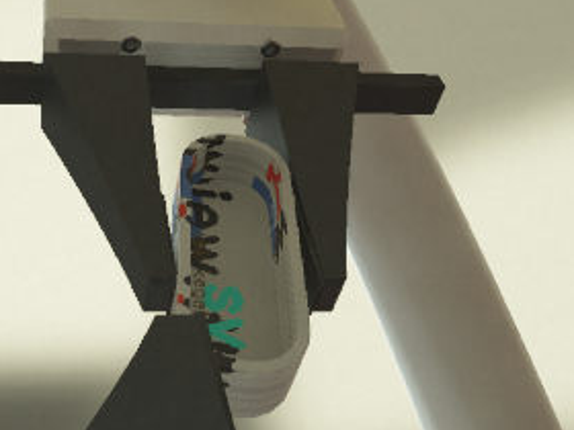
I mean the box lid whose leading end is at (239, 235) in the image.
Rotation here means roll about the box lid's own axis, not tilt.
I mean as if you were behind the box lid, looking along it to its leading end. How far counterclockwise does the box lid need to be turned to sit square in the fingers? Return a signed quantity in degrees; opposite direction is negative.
-9
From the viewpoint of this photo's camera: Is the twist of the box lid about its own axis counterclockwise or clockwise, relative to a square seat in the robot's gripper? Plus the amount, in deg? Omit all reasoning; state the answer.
Clockwise, 9°
